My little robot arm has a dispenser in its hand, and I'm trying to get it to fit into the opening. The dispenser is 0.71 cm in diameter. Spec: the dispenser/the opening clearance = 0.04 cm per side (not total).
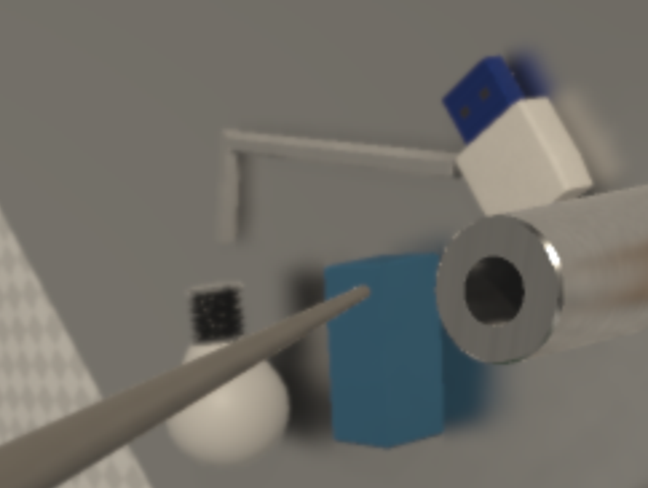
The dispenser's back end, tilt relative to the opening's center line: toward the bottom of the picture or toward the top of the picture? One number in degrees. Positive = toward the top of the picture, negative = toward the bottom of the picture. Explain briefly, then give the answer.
Tip at x=364, y=291
30 mm back along its center line: x=154, y=401
If it were straight, that would be at x=130, y=341
The difference has a component of 63.6 px toward the bottom of the picture
At about 10.01 px/mm, that's 63.6 / 10.01 = 6.4 mm
Its back end leans asin(6.4 / 30) = 12° that way, so its tip points toward the top of the picture
So: -12

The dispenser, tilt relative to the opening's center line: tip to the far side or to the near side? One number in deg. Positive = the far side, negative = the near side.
2

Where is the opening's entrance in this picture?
x=493, y=291

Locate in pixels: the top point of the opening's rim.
x=487, y=256

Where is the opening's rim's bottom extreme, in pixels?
x=499, y=326

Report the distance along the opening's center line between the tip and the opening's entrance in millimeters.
18.0 mm

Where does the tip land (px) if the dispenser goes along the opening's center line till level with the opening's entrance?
x=489, y=264
